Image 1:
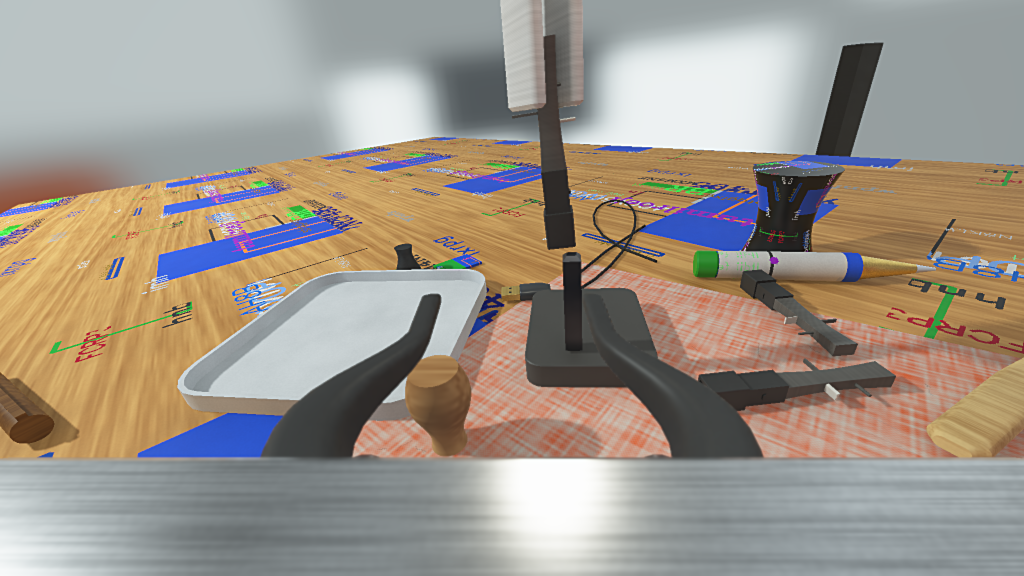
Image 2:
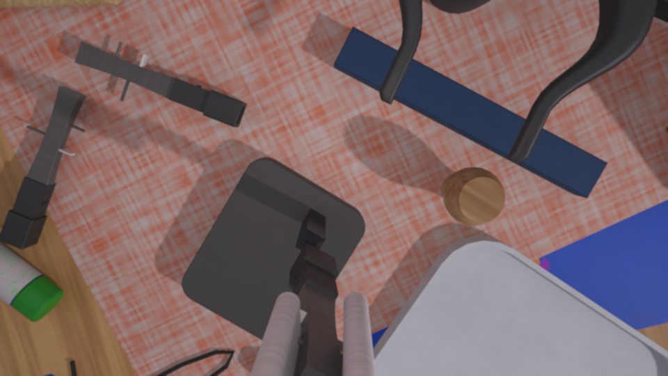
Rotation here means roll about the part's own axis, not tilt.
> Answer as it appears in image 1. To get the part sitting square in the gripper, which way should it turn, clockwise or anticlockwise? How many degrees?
30° anticlockwise
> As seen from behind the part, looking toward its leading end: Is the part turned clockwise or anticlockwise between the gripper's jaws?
clockwise
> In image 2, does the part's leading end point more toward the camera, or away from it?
away
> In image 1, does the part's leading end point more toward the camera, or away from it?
away
